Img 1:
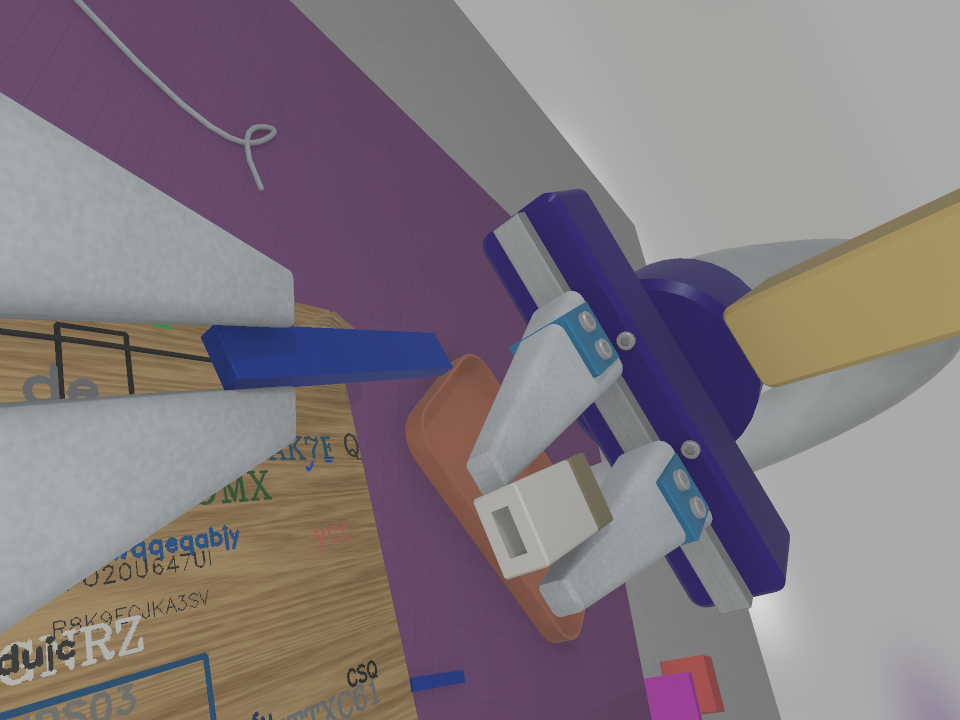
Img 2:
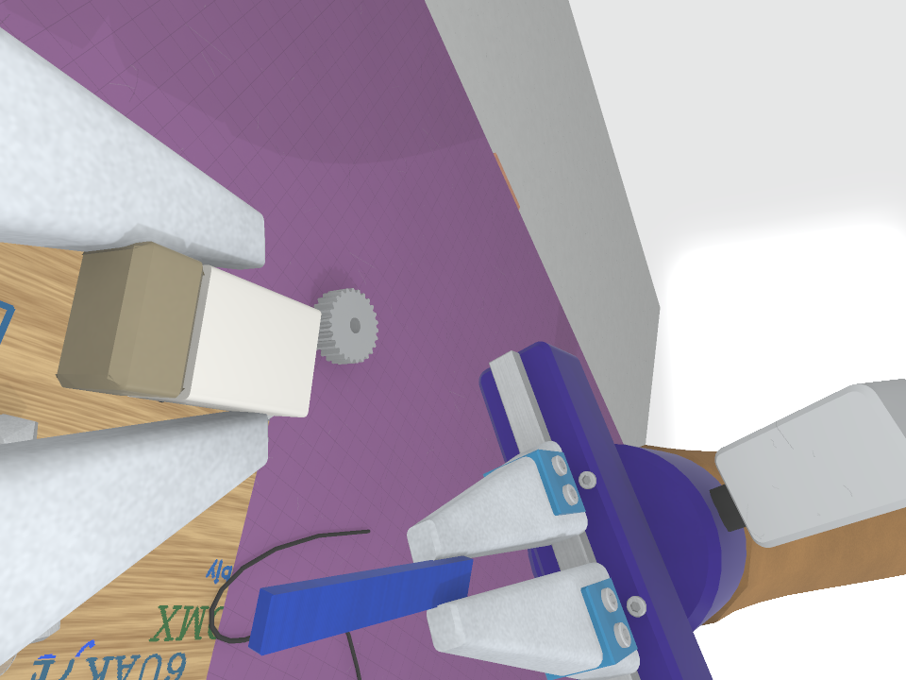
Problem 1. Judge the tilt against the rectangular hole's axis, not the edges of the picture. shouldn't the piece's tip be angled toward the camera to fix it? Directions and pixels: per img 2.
yes
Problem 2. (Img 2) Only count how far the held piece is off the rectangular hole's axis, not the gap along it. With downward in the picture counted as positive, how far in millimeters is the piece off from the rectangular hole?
+34.5 mm
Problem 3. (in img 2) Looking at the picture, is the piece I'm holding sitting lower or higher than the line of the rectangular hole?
lower
